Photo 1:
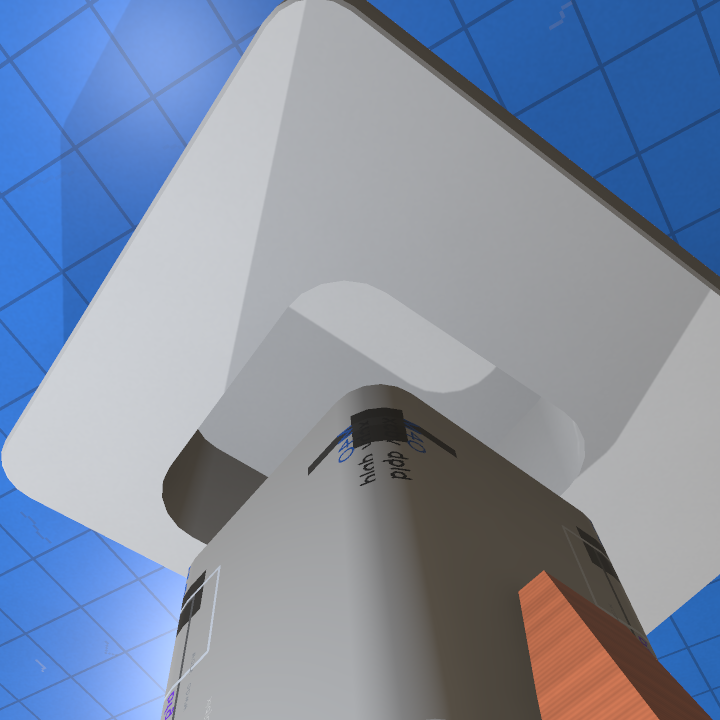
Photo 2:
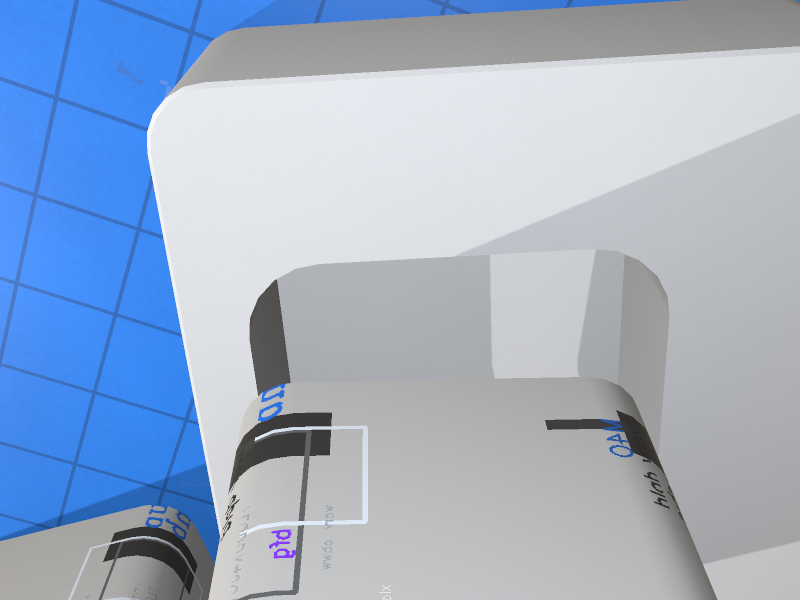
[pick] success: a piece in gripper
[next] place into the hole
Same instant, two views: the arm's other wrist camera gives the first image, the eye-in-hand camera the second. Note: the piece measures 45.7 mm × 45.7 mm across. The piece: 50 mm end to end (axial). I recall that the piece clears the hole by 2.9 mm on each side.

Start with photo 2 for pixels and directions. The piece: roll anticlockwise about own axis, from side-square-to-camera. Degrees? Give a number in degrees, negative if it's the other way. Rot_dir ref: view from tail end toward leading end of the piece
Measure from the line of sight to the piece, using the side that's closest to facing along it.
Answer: -5

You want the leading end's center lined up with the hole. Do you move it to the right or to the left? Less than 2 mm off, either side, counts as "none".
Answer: right

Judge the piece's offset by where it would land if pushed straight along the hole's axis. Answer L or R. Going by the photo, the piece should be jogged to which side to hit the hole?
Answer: R

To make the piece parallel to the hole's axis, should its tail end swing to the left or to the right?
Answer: left

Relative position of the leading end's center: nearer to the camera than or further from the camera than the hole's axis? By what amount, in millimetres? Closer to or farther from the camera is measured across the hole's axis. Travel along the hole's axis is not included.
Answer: further, 6.2 mm

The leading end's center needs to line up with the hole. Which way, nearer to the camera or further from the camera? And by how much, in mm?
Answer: nearer, 6.2 mm

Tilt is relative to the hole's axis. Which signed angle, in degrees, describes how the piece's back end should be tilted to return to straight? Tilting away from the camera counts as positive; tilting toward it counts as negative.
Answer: -3°

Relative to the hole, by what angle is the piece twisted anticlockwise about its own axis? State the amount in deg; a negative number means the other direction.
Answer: -3

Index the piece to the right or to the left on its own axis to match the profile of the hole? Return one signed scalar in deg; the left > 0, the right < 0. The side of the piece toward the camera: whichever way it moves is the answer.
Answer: 3
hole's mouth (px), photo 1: (370, 477)
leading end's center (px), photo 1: (391, 559)
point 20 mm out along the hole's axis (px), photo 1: (372, 568)
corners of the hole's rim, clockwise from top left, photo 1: (327, 253), (612, 444), (403, 648), (138, 508)
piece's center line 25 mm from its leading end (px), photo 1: (411, 705)
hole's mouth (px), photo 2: (462, 436)
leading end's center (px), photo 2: (438, 530)
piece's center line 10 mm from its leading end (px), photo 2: (443, 592)
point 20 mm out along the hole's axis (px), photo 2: (472, 541)
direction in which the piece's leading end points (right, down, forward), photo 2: [-0.03, -0.50, 0.87]
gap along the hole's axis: 10.7 mm
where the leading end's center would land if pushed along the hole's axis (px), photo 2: (435, 476)
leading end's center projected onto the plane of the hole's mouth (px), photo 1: (389, 512)

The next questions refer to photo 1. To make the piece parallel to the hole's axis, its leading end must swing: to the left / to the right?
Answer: right

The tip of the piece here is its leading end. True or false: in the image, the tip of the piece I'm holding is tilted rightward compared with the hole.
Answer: False
